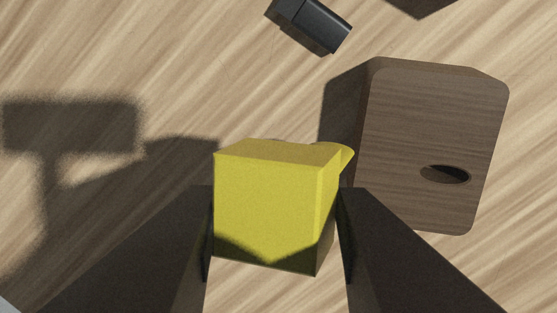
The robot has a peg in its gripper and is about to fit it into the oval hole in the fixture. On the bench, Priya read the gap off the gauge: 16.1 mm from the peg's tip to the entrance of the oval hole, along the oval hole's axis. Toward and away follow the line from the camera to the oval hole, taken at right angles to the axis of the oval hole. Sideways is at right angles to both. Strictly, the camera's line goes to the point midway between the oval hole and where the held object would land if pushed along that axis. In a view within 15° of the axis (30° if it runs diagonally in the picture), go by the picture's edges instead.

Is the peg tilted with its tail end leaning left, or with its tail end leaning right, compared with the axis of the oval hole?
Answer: left
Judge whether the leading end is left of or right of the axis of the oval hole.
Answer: left
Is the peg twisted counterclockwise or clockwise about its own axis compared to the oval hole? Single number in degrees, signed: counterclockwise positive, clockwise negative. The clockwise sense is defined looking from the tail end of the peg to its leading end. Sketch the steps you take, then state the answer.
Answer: Across its leading end, its midline runs from (306, 147) to (353, 153)
Matched to the oval hole, that would run from (307, 146) to (353, 155)
So it's rolled about 5° counterclockwise
Answer: +5
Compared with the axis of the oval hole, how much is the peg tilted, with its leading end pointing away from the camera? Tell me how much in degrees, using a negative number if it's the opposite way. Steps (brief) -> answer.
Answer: Leading end at (329, 150)
50 mm back along its center line: (296, 183)
If it were straight, that would be at (330, 201)
The difference has a component of 26.5 px towards the camera
At about 3.03 px/mm, that's 26.5 / 3.03 = 8.7 mm
Its tail end leans asin(8.7 / 50) = 10° that way, so its leading end points away from the camera
Answer: +10
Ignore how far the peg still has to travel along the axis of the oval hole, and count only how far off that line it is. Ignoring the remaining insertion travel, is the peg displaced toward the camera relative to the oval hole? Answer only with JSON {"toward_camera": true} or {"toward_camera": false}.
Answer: {"toward_camera": true}
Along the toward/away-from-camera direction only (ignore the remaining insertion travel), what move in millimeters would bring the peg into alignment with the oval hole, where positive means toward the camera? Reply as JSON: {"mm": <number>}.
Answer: {"mm": -34.0}
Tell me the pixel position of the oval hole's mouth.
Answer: (444, 175)
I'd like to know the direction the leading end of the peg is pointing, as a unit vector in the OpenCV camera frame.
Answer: [0.32, -0.22, 0.92]
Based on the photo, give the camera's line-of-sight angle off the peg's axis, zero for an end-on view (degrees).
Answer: 17
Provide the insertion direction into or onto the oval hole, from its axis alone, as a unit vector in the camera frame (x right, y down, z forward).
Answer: [0.11, -0.33, 0.94]
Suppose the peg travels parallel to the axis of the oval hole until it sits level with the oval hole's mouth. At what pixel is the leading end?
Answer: (329, 139)
